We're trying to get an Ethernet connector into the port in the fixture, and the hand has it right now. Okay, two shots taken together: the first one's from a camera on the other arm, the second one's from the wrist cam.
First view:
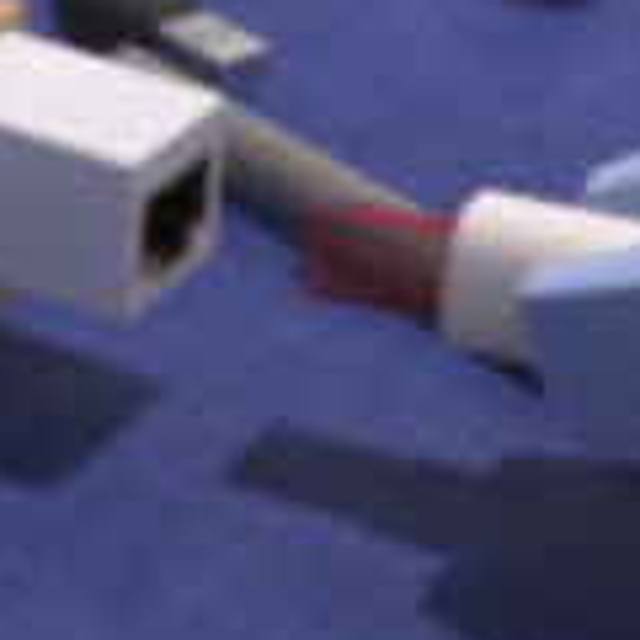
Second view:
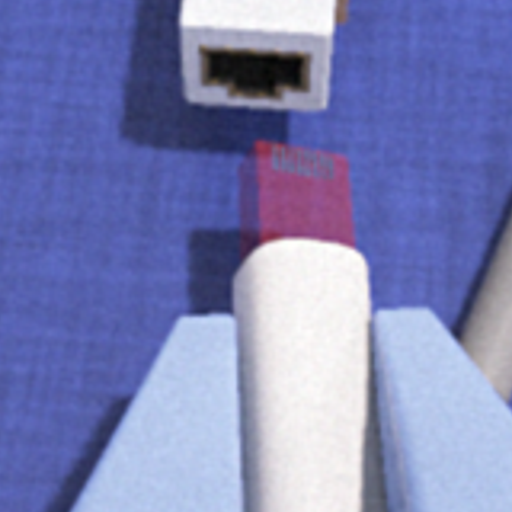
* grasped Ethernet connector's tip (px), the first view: [314, 234]
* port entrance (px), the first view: [175, 210]
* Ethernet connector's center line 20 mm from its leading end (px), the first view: [515, 278]
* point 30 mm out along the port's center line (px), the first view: [459, 303]
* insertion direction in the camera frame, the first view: [-0.86, -0.29, 0.41]
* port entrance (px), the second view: [255, 69]
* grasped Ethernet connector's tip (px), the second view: [291, 161]
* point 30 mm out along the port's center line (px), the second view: [233, 285]
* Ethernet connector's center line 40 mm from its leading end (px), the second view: [312, 479]
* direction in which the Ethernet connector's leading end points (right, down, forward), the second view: [-0.02, -0.82, 0.57]
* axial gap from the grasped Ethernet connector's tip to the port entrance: 1.2 cm
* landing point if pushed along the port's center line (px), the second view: [298, 77]
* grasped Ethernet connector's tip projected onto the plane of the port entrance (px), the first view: [202, 198]

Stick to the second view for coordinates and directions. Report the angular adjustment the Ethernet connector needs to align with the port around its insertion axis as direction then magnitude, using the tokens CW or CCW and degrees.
CCW 20

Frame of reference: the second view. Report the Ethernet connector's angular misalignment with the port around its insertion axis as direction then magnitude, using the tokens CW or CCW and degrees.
CW 20

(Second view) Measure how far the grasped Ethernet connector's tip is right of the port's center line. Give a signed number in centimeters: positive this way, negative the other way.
0.6

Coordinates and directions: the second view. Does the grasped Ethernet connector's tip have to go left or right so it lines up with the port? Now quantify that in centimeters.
left, 0.6 cm

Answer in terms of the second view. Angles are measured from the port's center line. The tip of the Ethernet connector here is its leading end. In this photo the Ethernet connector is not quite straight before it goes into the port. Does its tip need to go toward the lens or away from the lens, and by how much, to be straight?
Toward the lens, 2°

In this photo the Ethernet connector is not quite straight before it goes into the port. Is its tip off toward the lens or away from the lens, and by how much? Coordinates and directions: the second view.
Away from the lens, 2°

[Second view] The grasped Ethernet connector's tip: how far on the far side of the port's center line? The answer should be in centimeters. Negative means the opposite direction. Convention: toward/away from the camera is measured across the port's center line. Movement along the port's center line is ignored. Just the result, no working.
0.1

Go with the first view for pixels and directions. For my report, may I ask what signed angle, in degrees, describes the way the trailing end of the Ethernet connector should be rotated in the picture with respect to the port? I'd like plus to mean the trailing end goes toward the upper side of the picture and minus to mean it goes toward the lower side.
-5°

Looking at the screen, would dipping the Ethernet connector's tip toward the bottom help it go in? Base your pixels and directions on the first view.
No
